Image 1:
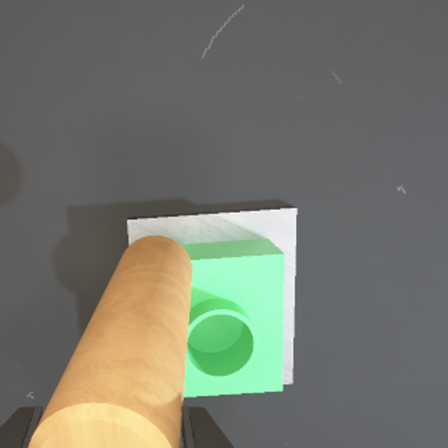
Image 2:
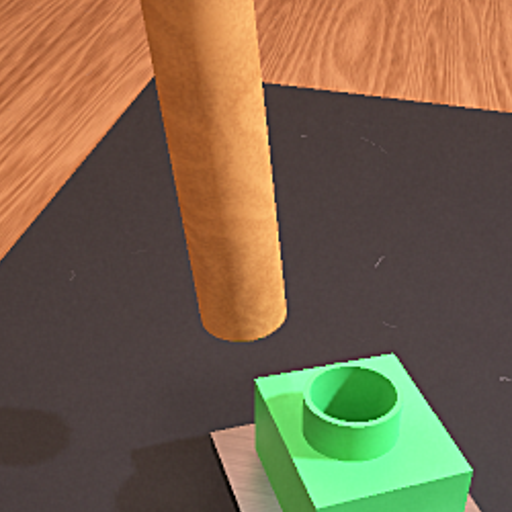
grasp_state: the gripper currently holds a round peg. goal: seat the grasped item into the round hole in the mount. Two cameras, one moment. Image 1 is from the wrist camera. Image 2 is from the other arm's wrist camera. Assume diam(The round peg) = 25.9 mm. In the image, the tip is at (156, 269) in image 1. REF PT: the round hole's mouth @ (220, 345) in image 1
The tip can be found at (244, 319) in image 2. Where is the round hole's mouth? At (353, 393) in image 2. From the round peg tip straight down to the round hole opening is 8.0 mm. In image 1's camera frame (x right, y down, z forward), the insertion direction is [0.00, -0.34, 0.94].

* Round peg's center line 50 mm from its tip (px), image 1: (141, 321)
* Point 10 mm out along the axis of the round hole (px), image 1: (224, 355)
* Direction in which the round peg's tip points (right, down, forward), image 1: [0.11, -0.37, 0.92]
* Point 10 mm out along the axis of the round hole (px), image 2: (355, 366)
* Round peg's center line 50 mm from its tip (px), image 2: (223, 174)
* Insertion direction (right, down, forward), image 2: [-0.10, 0.77, 0.63]
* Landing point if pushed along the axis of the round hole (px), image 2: (245, 340)
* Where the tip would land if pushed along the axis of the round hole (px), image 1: (155, 264)

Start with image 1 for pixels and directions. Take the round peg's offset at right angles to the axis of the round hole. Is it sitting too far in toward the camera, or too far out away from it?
Too far in toward the camera

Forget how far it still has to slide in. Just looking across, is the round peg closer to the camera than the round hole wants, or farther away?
closer

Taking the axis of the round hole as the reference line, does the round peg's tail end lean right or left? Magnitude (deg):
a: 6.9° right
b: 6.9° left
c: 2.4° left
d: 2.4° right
b

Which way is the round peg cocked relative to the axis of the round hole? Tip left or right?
Right
